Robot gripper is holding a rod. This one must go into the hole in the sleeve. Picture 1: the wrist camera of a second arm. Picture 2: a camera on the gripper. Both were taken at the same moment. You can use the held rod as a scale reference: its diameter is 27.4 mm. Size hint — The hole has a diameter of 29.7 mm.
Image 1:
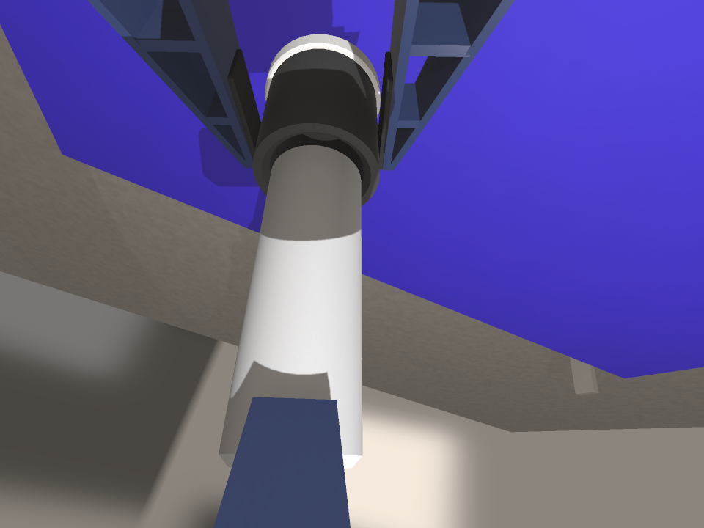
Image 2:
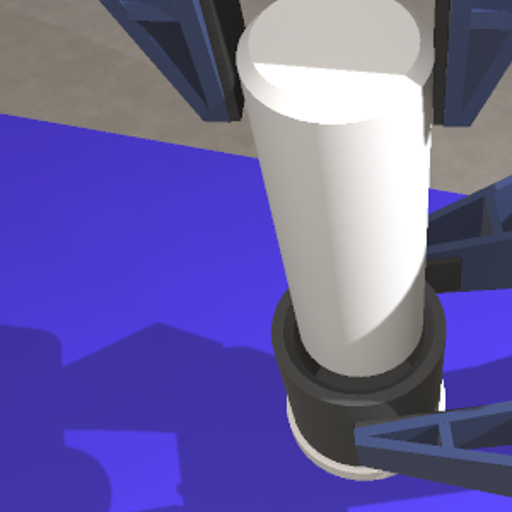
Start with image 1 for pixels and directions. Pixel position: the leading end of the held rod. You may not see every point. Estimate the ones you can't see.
(316, 176)

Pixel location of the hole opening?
(316, 177)

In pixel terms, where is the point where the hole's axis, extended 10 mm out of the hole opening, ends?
(314, 202)

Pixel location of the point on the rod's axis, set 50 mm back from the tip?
(303, 332)

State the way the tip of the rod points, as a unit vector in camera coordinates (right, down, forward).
[0.01, -0.86, 0.51]

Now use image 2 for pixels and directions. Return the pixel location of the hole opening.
(359, 326)

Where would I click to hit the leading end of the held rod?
(361, 326)

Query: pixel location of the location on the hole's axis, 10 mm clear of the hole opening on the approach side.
(356, 302)

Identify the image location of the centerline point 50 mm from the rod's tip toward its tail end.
(347, 173)

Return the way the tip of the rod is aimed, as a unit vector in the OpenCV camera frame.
[-0.03, 0.49, 0.87]

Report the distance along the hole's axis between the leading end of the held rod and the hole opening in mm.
0.1 mm

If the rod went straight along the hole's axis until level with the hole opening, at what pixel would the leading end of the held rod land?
(361, 326)

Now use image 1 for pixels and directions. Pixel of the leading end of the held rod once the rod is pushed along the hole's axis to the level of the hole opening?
(316, 176)
